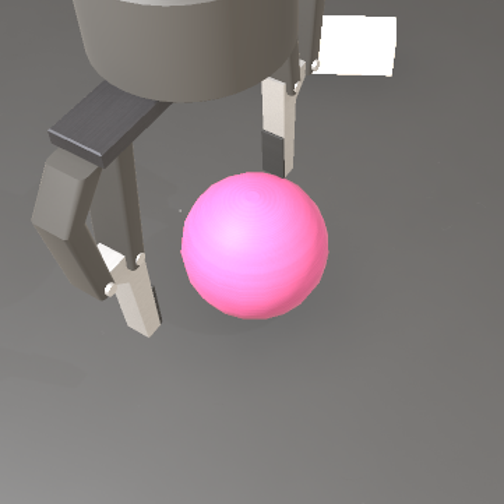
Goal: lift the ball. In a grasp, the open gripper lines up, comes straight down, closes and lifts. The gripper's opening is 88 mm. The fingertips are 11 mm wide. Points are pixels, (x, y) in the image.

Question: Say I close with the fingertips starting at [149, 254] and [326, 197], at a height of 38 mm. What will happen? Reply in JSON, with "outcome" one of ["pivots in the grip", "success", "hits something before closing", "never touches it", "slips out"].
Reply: {"outcome": "success"}
